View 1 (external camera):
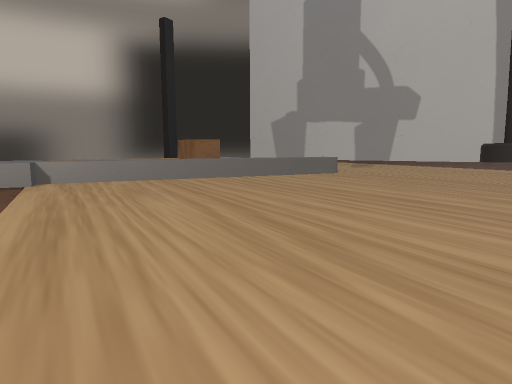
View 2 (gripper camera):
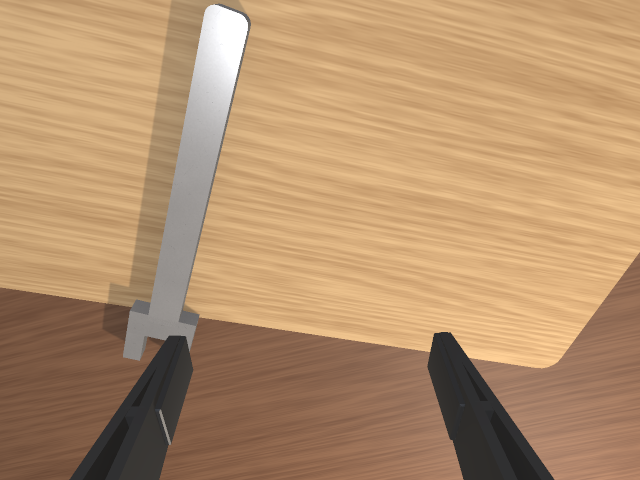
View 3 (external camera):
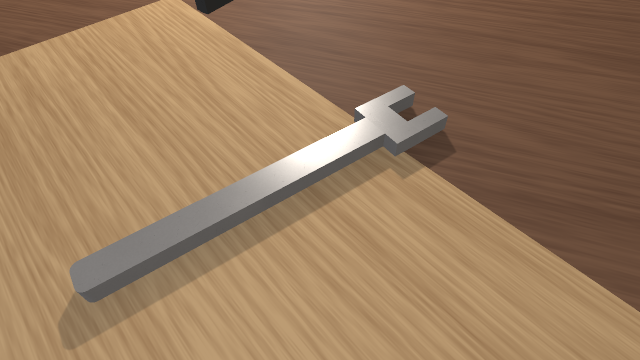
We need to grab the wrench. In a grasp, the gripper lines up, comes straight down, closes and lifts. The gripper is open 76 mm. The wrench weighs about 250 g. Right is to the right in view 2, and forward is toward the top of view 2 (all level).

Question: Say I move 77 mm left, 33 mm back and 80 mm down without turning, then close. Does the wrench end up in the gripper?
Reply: Yes
